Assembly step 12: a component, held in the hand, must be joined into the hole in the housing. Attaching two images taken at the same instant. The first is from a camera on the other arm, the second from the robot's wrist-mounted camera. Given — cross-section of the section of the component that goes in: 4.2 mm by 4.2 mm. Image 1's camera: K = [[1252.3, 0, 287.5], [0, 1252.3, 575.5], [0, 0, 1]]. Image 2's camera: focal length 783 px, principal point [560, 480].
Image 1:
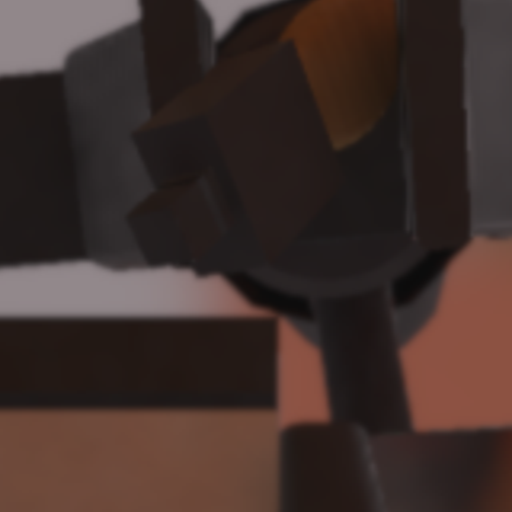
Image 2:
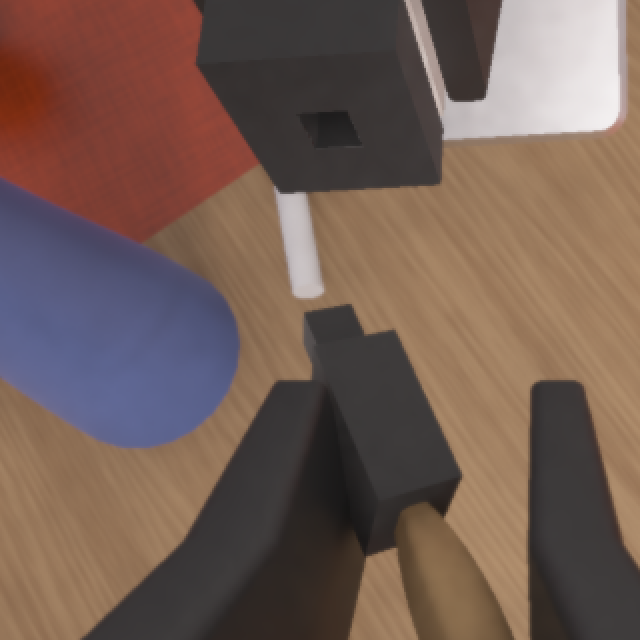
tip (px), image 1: [159, 239]
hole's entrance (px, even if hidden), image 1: [140, 435]
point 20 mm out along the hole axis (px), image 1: [163, 258]
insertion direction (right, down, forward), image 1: [0.00, 0.71, -0.71]
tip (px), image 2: [326, 322]
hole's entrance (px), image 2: [330, 130]
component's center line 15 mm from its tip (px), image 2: [388, 466]
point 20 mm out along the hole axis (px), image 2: [312, 327]
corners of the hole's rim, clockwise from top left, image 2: [297, 114], [346, 111], [362, 146], [316, 149]
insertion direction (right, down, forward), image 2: [-0.01, -0.96, 0.29]
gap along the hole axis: 18.1 mm
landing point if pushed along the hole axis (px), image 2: [341, 150]
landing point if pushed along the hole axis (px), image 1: [137, 400]
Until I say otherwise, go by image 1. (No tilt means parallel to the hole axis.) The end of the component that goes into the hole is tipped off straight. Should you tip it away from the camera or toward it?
toward
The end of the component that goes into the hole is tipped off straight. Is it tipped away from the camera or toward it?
away
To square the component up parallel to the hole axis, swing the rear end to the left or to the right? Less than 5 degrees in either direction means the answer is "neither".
left
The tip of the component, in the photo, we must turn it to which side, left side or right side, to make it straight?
right
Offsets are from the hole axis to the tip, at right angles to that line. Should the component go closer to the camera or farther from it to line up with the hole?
Farther
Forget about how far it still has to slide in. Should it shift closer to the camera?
No
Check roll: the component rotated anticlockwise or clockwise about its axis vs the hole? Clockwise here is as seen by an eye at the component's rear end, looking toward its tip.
clockwise
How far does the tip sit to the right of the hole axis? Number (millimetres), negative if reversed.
-0.4
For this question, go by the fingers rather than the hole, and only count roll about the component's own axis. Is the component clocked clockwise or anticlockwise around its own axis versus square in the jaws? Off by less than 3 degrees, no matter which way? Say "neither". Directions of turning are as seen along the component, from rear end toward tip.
clockwise
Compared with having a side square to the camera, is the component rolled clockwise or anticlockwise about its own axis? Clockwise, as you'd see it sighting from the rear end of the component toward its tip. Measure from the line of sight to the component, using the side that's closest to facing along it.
anticlockwise
